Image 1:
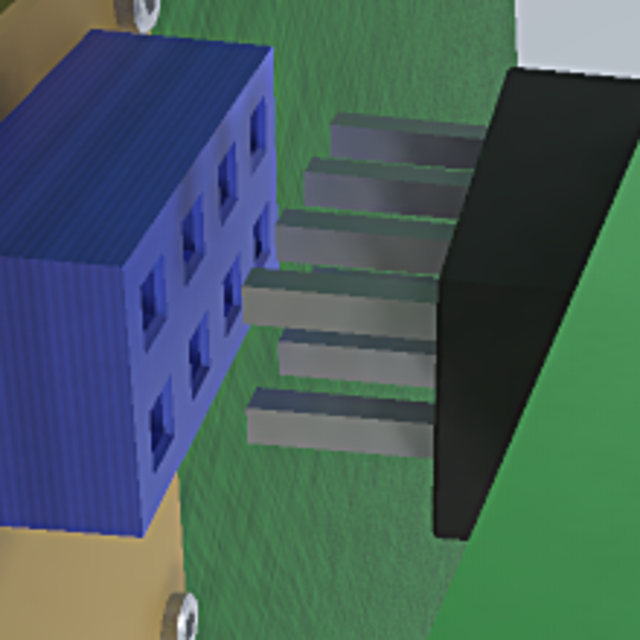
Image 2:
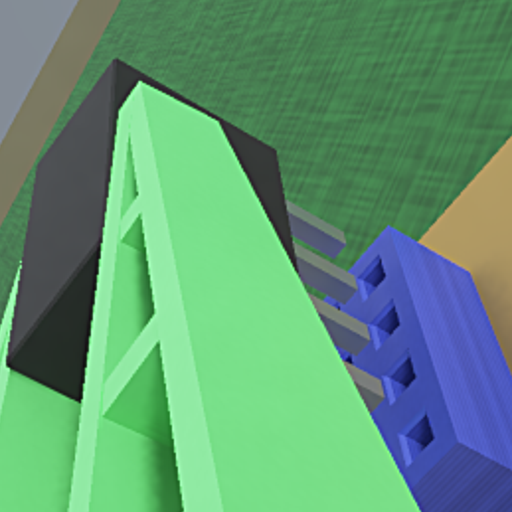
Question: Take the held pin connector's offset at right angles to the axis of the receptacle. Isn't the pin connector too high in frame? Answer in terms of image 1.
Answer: Yes
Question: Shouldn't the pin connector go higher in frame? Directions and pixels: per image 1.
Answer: No
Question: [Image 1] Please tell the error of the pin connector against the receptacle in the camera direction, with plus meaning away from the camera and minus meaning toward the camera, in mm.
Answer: +2.1 mm
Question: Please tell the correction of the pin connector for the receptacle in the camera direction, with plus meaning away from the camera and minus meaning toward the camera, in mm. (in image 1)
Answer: -2.1 mm
